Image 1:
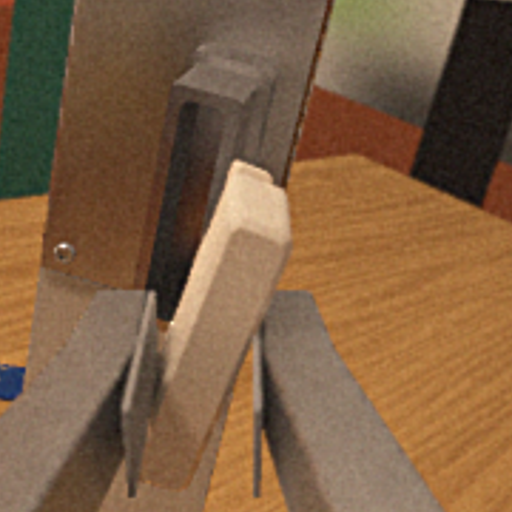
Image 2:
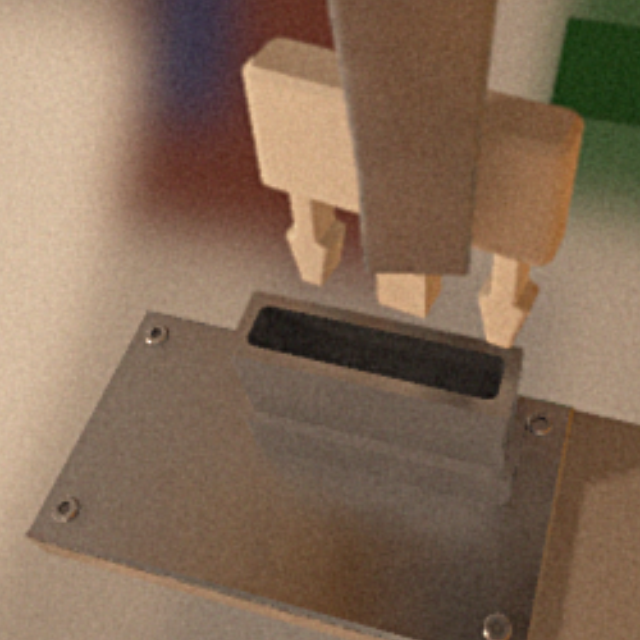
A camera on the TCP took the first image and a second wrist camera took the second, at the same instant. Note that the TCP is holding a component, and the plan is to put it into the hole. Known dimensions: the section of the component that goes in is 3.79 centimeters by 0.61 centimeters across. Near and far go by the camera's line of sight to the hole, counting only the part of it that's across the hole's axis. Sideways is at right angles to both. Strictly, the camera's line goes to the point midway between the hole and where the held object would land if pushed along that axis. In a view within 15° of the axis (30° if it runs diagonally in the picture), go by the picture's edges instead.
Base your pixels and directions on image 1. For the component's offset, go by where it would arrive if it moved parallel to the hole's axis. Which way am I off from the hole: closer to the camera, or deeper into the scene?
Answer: Deeper into the scene.
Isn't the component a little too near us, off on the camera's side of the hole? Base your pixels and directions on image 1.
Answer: No
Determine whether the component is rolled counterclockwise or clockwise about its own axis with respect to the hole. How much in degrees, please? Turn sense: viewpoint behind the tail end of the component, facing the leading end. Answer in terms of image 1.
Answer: 8° clockwise
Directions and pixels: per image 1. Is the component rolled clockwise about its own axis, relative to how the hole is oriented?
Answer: yes
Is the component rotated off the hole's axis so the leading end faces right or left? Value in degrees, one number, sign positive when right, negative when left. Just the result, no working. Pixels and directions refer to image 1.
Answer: -8
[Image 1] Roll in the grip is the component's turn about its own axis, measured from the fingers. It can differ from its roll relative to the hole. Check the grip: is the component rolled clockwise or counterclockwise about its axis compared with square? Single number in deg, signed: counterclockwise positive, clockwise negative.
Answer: -21
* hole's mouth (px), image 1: (181, 218)
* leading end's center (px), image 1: (215, 258)
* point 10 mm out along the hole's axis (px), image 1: (167, 237)
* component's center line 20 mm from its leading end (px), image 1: (210, 310)
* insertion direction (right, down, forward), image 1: [0.14, -0.43, 0.89]
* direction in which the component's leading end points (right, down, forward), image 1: [-0.01, -0.46, 0.89]
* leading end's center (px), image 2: (409, 298)
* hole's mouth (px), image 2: (374, 350)
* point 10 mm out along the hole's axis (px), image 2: (368, 315)
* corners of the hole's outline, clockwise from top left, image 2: (262, 303), (507, 357), (496, 402), (243, 344)
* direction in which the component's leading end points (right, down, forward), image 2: [-0.01, 0.69, 0.72]
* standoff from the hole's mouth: 4 mm
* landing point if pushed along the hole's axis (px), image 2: (411, 314)
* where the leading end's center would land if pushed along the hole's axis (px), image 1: (219, 249)
